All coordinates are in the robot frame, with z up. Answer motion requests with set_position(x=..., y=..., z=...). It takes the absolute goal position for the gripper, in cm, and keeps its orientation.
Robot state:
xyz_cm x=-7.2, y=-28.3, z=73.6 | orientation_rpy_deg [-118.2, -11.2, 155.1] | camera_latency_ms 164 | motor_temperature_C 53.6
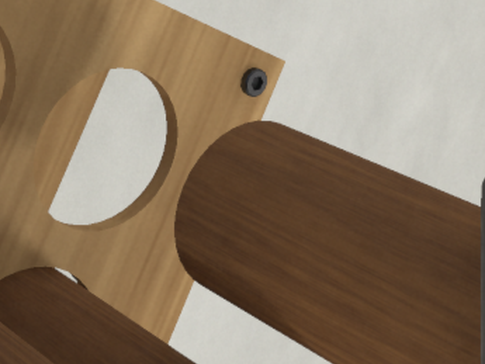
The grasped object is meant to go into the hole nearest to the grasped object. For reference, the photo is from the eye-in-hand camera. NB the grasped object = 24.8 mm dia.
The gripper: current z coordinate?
73.6
